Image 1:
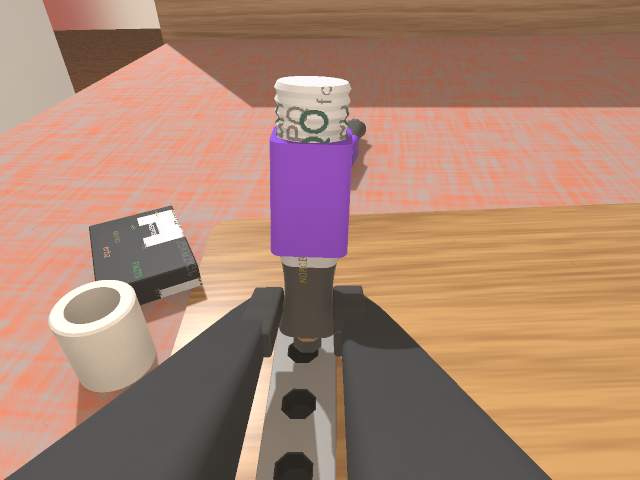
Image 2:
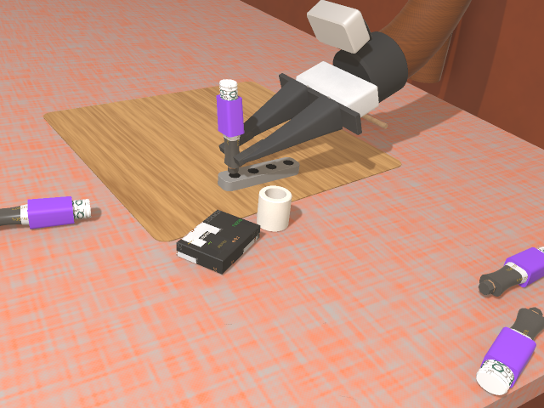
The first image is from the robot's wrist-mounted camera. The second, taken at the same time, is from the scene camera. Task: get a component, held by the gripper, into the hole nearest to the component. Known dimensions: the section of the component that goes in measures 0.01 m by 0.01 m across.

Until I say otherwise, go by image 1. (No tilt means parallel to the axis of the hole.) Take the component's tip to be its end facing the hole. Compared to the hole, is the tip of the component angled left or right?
Left.
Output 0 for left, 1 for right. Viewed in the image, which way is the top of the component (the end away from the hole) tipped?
1
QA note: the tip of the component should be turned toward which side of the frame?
Right
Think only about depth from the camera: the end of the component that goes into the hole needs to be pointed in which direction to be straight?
Away from the camera
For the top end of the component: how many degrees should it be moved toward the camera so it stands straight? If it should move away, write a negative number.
+4°
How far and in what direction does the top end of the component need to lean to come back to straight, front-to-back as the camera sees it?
4° toward the camera
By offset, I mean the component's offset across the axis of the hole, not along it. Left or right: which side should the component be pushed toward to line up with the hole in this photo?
left
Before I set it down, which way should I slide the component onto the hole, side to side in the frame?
Left
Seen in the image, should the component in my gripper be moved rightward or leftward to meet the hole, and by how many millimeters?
Leftward, 1.9 mm
